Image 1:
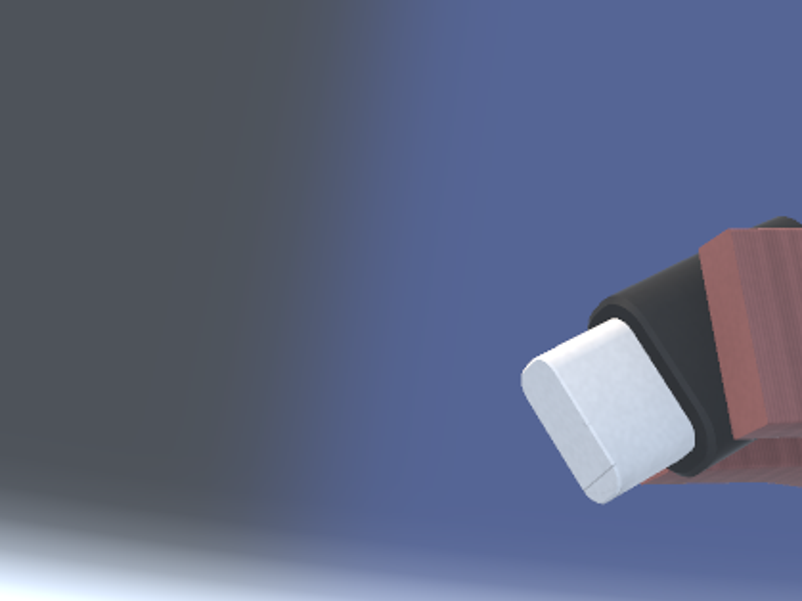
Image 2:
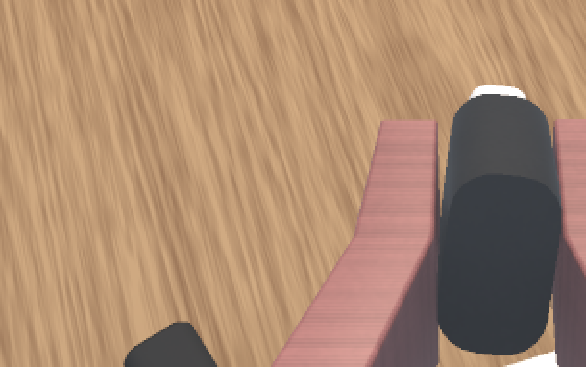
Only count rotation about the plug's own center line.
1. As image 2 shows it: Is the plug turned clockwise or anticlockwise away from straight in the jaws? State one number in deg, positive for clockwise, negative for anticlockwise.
7
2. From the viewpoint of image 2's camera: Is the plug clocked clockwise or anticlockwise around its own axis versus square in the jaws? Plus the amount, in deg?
Clockwise, 7°
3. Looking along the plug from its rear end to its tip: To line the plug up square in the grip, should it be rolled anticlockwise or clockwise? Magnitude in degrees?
Anticlockwise, 7°
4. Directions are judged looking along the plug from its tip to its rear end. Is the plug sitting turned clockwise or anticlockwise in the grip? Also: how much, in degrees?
Anticlockwise, 7°
